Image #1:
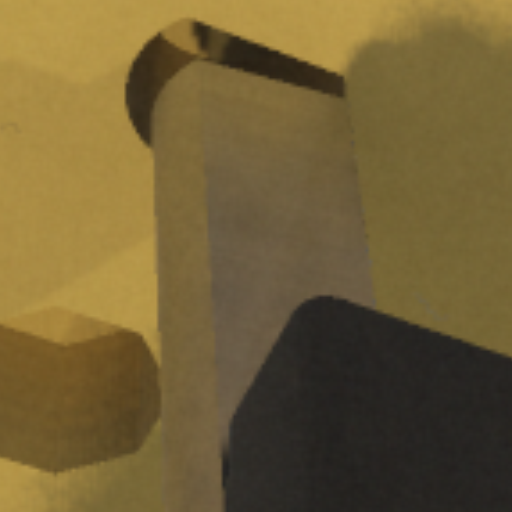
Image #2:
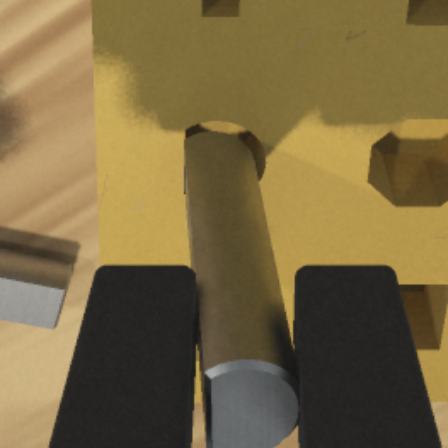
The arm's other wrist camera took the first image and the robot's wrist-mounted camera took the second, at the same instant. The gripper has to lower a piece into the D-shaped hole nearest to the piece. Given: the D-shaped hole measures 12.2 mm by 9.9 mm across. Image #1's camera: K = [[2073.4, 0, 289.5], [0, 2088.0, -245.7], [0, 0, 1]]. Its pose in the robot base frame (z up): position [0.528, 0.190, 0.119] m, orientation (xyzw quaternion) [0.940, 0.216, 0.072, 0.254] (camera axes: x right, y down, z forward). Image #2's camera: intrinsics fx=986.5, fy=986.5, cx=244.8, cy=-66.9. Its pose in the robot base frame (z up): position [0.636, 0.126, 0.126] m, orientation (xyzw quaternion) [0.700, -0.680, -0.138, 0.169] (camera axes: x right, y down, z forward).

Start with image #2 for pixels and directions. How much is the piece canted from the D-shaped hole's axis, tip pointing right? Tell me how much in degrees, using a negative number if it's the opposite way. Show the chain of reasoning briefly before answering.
Tip at (210, 168)
30 mm back along its center line: (234, 354)
If it were straight, that would be at (211, 377)
The difference has a component of 23.3 px right
At about 10.98 px/mm, that's 23.3 / 10.98 = 2.1 mm
Its tail end leans asin(2.1 / 30) = 4° that way, so its tip points left
Answer: -4
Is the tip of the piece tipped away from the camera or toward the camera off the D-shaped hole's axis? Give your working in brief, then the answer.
Tip at (210, 168)
30 mm back along its center line: (234, 354)
If it were straight, that would be at (211, 377)
The difference has a component of 20.9 px toward the camera
At about 7.89 px/mm, that's 20.9 / 7.89 = 2.6 mm
Its tail end leans asin(2.6 / 30) = 5° that way, so its tip points away from the camera
Answer: Away
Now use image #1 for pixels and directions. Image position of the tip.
(250, 110)
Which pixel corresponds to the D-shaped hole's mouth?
(235, 96)
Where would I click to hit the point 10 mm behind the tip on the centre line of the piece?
(262, 255)
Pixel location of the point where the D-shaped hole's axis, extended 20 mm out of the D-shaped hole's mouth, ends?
(237, 374)
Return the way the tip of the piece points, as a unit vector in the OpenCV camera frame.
[-0.08, -0.59, 0.80]
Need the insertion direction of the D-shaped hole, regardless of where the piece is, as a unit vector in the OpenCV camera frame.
[-0.03, -0.51, 0.86]
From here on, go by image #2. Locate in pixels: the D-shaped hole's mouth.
(215, 162)
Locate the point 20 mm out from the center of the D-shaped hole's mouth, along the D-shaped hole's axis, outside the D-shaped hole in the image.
(217, 286)
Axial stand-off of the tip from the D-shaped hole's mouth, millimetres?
1.7 mm
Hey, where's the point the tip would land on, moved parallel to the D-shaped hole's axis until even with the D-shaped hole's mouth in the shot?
(209, 159)
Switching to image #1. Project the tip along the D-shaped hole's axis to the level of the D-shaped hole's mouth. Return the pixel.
(249, 90)
